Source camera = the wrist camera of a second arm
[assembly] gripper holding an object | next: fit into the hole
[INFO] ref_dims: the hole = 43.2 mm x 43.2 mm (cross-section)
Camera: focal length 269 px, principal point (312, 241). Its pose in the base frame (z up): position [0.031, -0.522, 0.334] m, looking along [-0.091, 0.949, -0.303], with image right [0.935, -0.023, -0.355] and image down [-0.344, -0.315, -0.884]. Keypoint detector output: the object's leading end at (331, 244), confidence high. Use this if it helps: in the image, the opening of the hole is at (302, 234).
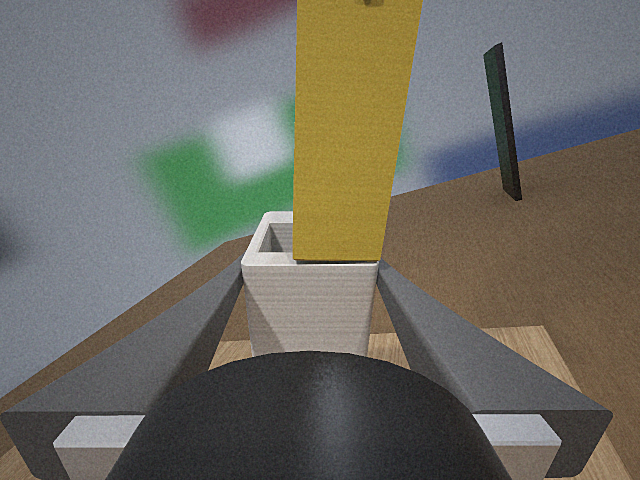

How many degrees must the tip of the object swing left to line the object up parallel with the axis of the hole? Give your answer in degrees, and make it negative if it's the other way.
-2.3
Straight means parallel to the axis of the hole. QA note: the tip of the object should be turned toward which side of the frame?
Right
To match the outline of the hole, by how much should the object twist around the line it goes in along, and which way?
Clockwise, 3.2°.
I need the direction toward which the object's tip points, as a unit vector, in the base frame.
[-0.40, 0.09, -0.91]
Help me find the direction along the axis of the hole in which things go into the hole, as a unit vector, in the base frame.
[-0.36, 0.11, -0.93]
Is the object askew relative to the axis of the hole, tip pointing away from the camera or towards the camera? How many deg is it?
towards, 1.3 degrees
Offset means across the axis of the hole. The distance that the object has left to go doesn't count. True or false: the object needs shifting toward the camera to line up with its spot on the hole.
False
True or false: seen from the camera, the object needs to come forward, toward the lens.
False
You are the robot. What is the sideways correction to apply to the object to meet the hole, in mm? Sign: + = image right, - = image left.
-15 mm
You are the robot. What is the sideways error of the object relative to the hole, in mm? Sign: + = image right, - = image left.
+15 mm
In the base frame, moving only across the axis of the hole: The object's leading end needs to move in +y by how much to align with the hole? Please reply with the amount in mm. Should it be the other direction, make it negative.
16
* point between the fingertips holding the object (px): (353, 11)
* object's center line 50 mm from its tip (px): (339, 140)
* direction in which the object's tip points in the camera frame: [-0.05, 0.92, 0.39]
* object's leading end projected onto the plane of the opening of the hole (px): (330, 246)
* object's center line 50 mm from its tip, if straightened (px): (335, 140)
